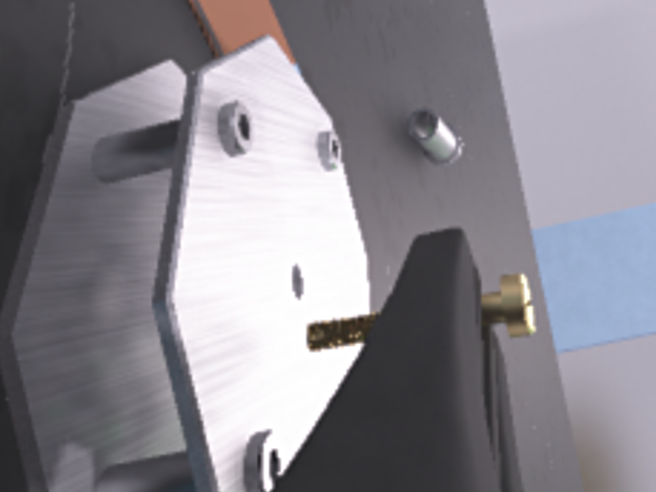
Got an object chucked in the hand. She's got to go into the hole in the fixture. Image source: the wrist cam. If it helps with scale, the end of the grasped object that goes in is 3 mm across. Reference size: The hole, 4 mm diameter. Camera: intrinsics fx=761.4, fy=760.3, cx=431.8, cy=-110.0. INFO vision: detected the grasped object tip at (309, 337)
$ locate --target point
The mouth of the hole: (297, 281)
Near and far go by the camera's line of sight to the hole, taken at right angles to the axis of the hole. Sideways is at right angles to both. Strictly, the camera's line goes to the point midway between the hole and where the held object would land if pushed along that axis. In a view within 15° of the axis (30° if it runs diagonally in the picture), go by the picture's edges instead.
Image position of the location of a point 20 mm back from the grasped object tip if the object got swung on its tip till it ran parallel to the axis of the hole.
(494, 298)
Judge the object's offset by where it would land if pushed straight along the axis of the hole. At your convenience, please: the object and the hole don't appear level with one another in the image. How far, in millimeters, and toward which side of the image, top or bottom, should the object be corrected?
Toward the top, 5.7 mm
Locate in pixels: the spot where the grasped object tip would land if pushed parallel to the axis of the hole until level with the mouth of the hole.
(276, 344)
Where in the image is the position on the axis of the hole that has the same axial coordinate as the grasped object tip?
(326, 275)
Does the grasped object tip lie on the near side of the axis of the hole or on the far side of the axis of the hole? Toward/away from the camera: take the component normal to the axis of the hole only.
Near side
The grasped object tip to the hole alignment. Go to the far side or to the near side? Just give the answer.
Far side
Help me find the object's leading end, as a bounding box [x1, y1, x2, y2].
[304, 321, 314, 353]
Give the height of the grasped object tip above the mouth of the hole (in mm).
3.6 mm
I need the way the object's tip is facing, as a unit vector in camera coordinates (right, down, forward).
[-0.97, 0.21, 0.10]
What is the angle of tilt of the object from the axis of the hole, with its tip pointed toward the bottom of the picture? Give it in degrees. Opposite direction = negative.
-3
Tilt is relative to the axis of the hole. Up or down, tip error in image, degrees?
Up 3°
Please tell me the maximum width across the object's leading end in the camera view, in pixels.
33 px
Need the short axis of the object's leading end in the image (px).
9 px
